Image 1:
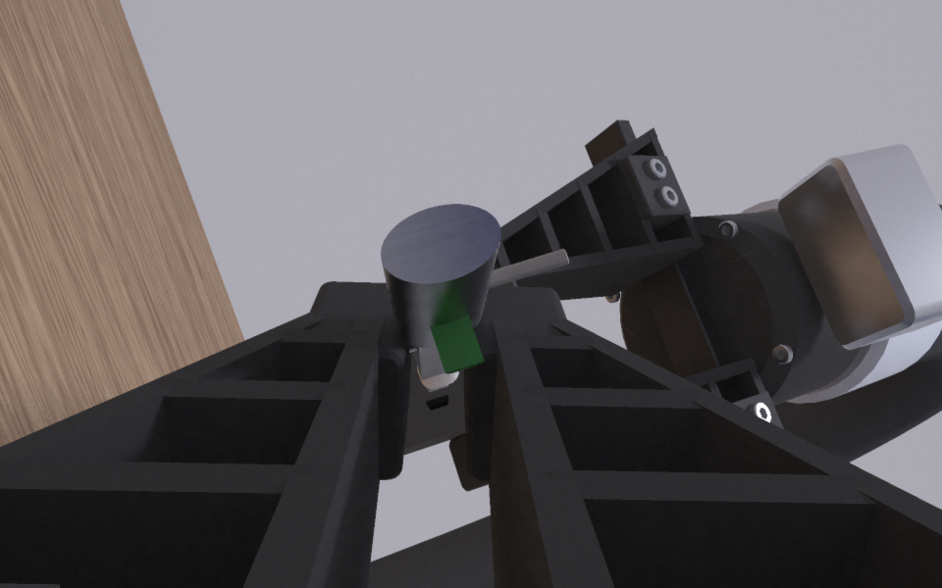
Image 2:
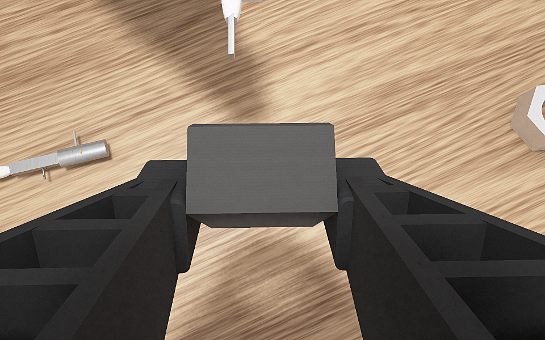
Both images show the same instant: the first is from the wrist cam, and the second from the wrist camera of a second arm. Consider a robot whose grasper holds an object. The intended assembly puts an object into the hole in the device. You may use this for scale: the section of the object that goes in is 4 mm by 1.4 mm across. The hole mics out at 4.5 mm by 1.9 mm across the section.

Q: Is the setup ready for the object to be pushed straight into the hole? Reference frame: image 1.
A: Yes. It's lined up and straight, so guide it straight in.
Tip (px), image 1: (437,385)
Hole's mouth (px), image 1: (438,402)
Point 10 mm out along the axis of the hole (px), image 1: (438,395)
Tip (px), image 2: (231,57)
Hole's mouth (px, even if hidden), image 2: (231,151)
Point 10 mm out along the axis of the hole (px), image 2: (231,108)
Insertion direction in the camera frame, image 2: [0.02, 0.98, -0.19]
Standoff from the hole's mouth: 23 mm
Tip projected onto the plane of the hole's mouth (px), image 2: (231,151)
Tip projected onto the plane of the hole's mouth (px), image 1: (437,403)
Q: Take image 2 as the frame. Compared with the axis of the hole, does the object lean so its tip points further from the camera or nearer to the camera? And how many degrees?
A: 0°
